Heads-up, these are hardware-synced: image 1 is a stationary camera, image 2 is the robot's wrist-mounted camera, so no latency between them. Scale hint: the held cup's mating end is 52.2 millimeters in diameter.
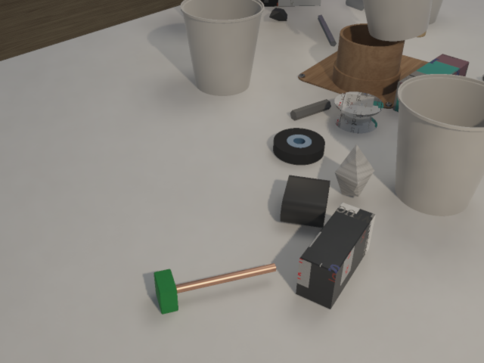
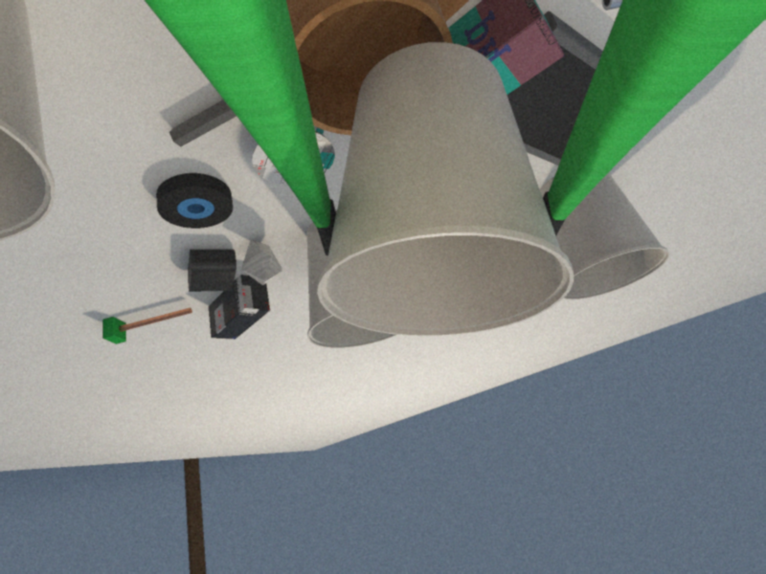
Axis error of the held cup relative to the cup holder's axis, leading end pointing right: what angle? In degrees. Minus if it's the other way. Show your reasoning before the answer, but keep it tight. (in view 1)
Leading end at (398, 28)
20 mm back along its center line: (397, 7)
If it were straight, that would be at (402, 6)
The difference has a component of 4.3 px left
At about 1.15 px/mm, that's 4.3 / 1.15 = 3.7 mm
Its back end leans asin(3.7 / 20) = 11° that way, so its leading end points right
Answer: +11
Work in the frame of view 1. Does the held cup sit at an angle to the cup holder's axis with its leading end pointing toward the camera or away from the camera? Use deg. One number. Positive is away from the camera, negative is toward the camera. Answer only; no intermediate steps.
+5
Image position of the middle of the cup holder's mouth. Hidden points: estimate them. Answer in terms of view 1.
(372, 35)
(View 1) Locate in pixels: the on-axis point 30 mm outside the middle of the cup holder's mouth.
(377, 2)
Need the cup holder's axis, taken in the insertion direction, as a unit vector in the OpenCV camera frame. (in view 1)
[-0.02, 0.81, 0.59]
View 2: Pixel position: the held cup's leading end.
(429, 103)
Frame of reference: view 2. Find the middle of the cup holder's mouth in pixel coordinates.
(370, 74)
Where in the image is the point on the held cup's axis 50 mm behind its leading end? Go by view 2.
(437, 221)
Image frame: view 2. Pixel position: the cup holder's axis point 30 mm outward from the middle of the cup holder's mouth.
(389, 140)
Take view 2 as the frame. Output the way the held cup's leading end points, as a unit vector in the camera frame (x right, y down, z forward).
[-0.01, -0.91, 0.41]
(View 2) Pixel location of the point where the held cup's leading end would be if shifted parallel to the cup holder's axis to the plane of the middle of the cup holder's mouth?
(423, 85)
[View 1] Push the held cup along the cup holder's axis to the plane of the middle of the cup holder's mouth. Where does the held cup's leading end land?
(396, 37)
